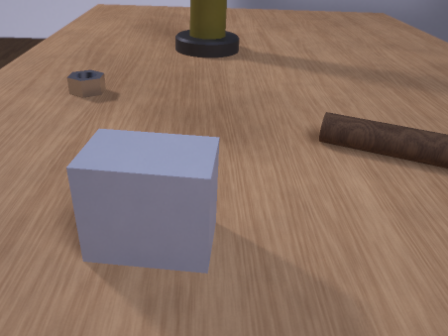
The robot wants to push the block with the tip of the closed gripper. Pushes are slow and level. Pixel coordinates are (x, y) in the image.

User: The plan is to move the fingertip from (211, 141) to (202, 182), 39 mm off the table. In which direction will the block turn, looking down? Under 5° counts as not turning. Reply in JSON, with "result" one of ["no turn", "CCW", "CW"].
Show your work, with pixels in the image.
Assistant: In the image, it goes mostly down.
The center of mass is at (151, 198). Projected to the push's height, it's at (150, 178).
The push's line passes right of the center of mass.
Pushing down, right of the center of mass, turns it clockwise.
Answer: {"result": "CW"}
